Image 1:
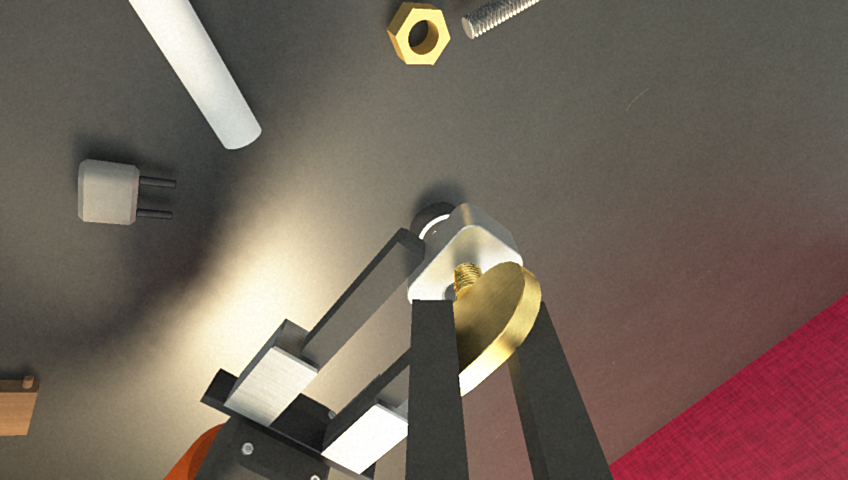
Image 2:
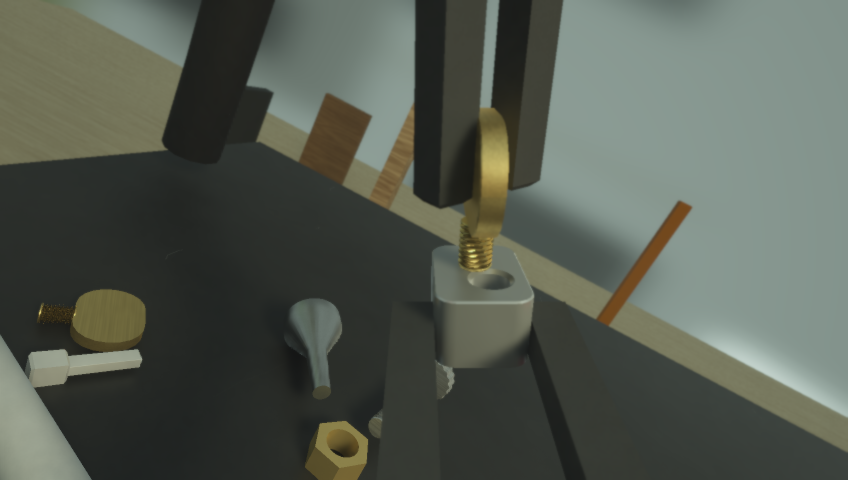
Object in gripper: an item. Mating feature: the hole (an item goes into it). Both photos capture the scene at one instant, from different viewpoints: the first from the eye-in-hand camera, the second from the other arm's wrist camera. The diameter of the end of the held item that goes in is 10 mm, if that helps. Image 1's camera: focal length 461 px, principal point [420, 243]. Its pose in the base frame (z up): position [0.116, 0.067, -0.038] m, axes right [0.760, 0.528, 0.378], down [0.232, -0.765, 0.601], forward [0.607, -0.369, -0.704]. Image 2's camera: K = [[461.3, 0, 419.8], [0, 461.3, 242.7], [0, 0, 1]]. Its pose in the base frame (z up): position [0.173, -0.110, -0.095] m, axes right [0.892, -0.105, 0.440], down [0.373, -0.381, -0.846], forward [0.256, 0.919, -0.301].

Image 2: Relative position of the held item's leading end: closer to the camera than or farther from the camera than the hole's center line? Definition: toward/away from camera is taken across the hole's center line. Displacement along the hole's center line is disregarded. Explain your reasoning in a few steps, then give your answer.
Image 2: leading end at [474, 264], hole at [491, 278]
Image 1: leading end at [467, 274], hole at [460, 296]
Let g be the gap along the axis, d the offset away from image 2's camera, and s the offset to the right in image 2
s ≈ -4.8 mm
In image 2 it looks 3.7 mm out along the axis: 0.89 g + 0.45 d + 0.01 s = 3.7
In image 1 it looks 3.6 mm across the axis (right is positive): 0.83 d + 0.56 s = 3.6
Solving: g = 0.4 mm, d = 7.6 mm
Answer: farther
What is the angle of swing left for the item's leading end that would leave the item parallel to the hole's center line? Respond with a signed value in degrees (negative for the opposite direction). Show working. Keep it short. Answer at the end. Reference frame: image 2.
Leading end at [474, 264]
30 mm back along its center line: [482, 164]
If it were straight, that would be at [479, 163]
The difference has a component of 2.5 px right
At about 3.78 px/mm, that's 2.5 / 3.78 = 0.7 mm
Its rear end leans asin(0.7 / 30) = 1° that way, so its leading end points left
Answer: -1
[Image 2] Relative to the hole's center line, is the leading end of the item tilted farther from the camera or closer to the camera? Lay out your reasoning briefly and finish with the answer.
Leading end at [474, 264]
30 mm back along its center line: [482, 164]
If it were straight, that would be at [479, 163]
The difference has a component of 0.9 px closer to the camera
At about 0.84 px/mm, that's 0.9 / 0.84 = 1.1 mm
Its rear end leans asin(1.1 / 30) = 2° that way, so its leading end points farther from the camera
Answer: farther
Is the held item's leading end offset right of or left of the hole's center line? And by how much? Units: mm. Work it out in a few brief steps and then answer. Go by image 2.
Leading end at [474, 264], hole at [491, 278]
Gap along the axis ≈ 0.3 mm
Pushed straight in, it lands at [474, 265]
Its miss has a component of 17.2 px left
Scale that way ≈ 3.55 px/mm
Offset = 17.2 / 3.55 = 4.8 mm
Answer: 4.8 mm left
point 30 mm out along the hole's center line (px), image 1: [468, 352]
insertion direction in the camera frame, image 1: [0.00, -0.44, 0.90]
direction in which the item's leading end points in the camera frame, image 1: [0.01, -0.47, 0.88]
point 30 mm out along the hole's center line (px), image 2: [497, 172]
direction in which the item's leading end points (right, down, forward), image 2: [-0.02, 0.91, 0.42]
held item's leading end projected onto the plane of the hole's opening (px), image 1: [467, 273]
